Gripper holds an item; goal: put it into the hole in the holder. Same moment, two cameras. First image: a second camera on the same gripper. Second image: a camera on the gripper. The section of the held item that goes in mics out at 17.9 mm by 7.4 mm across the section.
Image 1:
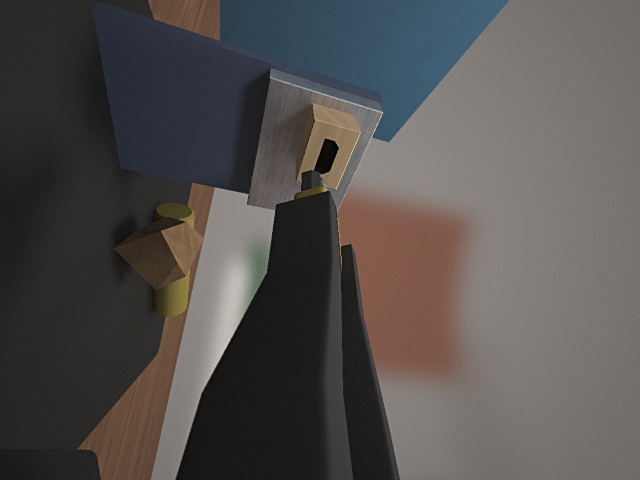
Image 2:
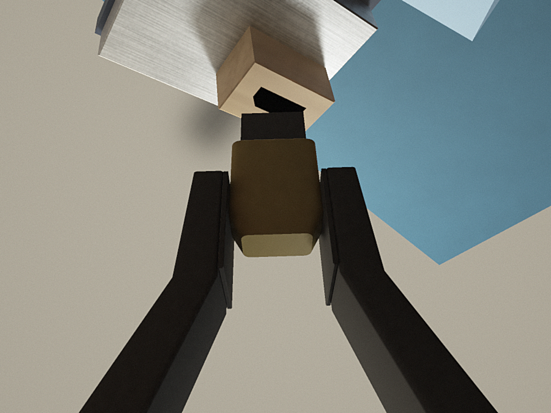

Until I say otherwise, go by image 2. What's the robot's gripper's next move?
Swing the item's rear end 5° right and 4° away from the camera, pivoting on its leading end. Twist it 36° clockwise, as seen from its rear end. Shift the item 2 mm right and 7 mm away from the camera. Then slide it straight in.
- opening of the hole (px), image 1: [326, 158]
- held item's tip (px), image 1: [316, 185]
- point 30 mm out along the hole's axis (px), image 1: [332, 197]
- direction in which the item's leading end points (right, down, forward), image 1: [-0.03, -0.79, 0.62]
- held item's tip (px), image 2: [272, 121]
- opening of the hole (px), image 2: [277, 105]
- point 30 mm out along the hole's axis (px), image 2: [290, 177]
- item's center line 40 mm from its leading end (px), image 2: [276, 233]
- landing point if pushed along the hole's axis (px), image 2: [267, 90]
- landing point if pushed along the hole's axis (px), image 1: [314, 168]
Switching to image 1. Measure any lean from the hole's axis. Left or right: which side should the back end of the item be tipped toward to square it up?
Right
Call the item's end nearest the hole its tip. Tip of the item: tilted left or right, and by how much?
Right by 3°
